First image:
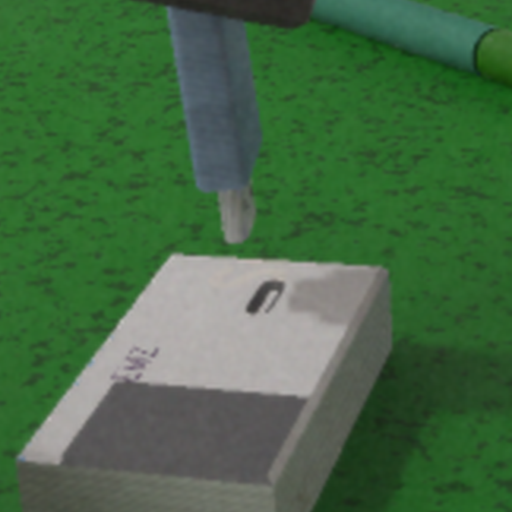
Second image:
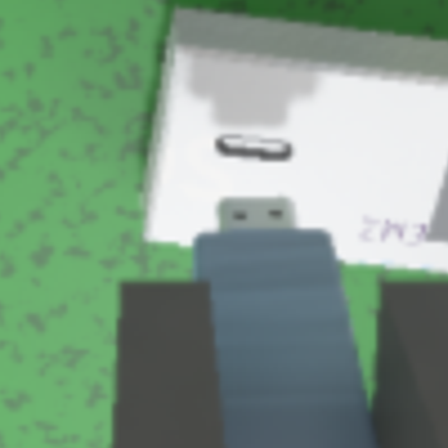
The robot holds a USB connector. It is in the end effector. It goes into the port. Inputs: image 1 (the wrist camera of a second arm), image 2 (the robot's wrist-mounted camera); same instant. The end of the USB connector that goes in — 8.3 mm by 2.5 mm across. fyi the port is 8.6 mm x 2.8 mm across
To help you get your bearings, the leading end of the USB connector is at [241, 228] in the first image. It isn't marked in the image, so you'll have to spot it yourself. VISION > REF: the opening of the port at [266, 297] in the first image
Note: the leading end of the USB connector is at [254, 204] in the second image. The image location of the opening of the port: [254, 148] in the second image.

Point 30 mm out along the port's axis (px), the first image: [247, 23]
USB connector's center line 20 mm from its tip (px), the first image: [211, 47]
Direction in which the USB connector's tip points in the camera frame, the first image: [0.19, 0.92, 0.33]
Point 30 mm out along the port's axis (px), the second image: [281, 322]
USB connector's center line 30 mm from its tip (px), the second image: [287, 417]
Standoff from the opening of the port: 8 mm
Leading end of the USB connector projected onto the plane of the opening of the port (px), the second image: [248, 165]
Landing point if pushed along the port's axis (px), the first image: [245, 295]
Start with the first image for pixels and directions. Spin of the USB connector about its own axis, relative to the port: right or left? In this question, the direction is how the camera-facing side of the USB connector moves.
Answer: Right
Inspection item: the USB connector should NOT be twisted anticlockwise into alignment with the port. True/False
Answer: True
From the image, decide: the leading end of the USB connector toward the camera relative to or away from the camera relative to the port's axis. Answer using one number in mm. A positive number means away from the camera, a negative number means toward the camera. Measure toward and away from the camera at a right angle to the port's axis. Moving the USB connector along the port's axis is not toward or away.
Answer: 1
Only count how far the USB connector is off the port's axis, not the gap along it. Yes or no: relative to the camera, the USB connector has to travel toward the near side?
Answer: Yes
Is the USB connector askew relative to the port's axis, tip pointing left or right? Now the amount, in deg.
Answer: Right, 5°
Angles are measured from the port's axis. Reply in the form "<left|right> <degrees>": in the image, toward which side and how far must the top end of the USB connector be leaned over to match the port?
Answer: right 5
